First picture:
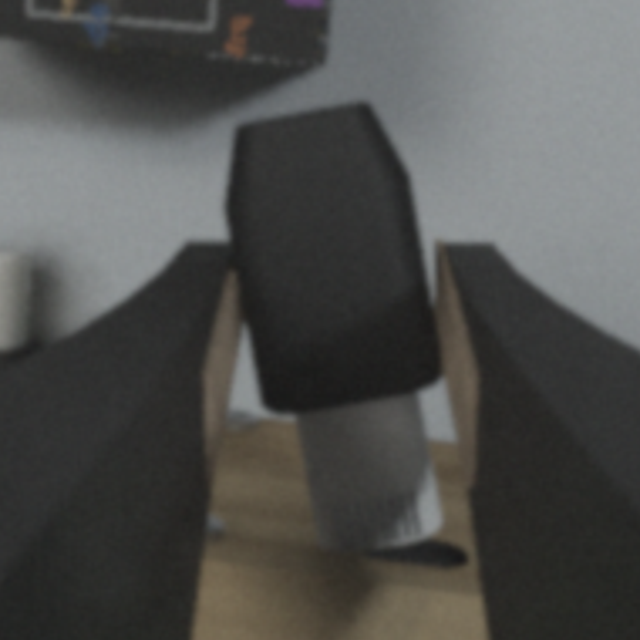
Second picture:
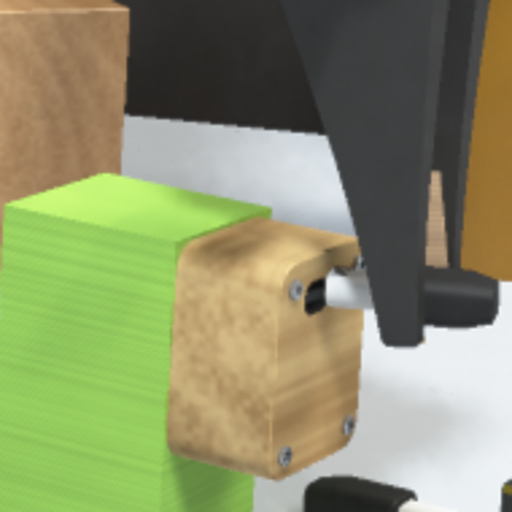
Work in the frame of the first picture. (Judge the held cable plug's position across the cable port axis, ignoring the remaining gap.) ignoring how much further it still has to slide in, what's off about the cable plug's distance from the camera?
it's too close
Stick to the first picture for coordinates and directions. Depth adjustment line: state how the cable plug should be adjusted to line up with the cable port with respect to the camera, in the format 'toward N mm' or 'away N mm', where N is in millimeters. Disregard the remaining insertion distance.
away 2 mm
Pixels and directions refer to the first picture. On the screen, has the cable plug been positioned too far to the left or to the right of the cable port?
It has been positioned too far to the left.
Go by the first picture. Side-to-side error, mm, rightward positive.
-2 mm
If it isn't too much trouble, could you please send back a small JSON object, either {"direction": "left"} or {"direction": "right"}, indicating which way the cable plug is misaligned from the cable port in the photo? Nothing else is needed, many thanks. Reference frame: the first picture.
{"direction": "left"}
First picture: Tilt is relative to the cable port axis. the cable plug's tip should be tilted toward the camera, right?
yes
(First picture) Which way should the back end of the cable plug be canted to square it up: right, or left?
It should be canted right.
